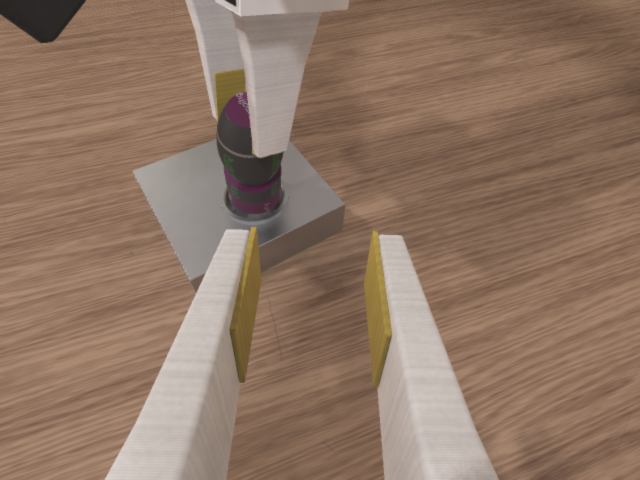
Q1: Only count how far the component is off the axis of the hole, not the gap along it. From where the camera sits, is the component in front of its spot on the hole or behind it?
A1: in front
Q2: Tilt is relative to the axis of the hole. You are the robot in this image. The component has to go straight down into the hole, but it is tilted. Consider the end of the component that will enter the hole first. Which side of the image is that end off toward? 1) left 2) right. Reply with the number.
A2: 1
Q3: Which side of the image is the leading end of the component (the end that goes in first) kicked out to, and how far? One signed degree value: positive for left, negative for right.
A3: 2.3°
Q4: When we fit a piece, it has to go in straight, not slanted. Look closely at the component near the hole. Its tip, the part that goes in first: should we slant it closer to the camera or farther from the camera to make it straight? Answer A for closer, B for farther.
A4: A
